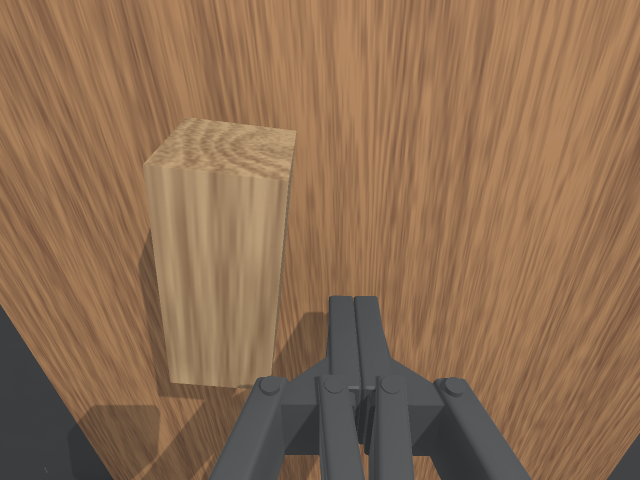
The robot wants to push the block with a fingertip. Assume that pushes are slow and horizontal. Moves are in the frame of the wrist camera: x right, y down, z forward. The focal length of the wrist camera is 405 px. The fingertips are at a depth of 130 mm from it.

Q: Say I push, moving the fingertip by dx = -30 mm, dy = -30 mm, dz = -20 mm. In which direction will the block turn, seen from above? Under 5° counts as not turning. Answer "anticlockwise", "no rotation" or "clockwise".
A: anticlockwise

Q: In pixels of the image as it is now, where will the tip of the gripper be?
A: [248, 230]

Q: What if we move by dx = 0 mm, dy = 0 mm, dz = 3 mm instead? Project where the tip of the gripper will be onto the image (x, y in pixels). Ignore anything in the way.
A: [350, 322]
